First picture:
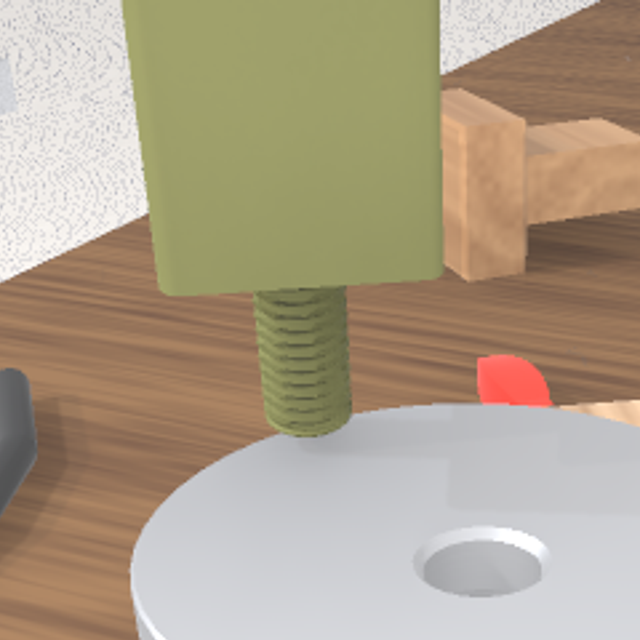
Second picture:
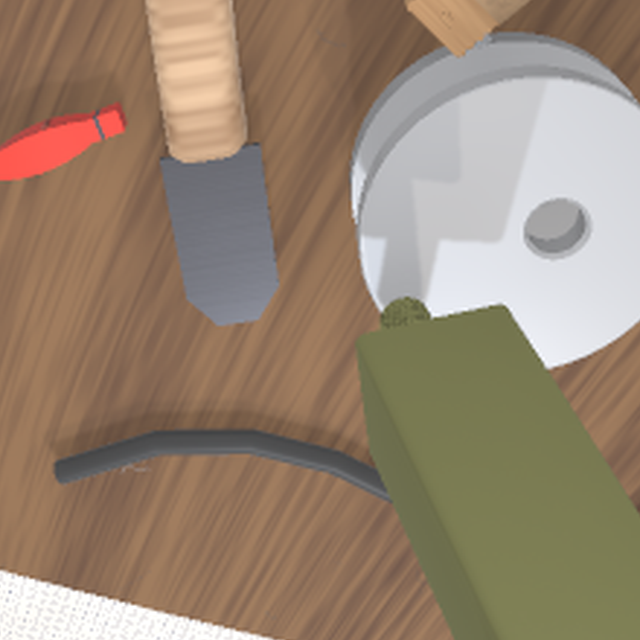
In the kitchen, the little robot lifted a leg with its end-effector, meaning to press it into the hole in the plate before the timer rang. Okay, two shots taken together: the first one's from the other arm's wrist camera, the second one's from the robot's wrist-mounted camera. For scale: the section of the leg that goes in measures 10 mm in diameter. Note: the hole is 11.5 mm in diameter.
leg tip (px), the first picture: (308, 414)
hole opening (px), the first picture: (482, 560)
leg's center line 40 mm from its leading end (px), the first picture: (280, 46)
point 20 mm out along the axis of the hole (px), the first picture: (480, 363)
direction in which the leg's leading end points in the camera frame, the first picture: [-0.02, 0.74, 0.67]
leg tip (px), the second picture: (402, 318)
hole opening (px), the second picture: (557, 229)
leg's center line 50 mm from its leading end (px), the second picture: (489, 480)
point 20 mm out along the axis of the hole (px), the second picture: (584, 281)
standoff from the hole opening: 2.8 mm
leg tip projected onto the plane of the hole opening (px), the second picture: (401, 310)
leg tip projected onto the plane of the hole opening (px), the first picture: (310, 437)
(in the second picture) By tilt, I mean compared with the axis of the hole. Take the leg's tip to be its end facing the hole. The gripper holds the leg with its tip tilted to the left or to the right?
The tip is tilted to the left.
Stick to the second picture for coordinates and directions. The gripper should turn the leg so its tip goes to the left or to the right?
So the tip goes to the right.
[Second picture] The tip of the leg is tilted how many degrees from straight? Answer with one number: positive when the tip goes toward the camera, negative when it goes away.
+2.2°
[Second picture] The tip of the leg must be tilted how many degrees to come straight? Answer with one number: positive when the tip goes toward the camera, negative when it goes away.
-2.2°
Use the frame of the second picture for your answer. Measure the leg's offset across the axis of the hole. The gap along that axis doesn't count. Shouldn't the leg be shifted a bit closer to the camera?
Yes
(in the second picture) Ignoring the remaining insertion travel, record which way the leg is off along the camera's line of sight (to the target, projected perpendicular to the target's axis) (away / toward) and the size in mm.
Away, 5.9 mm
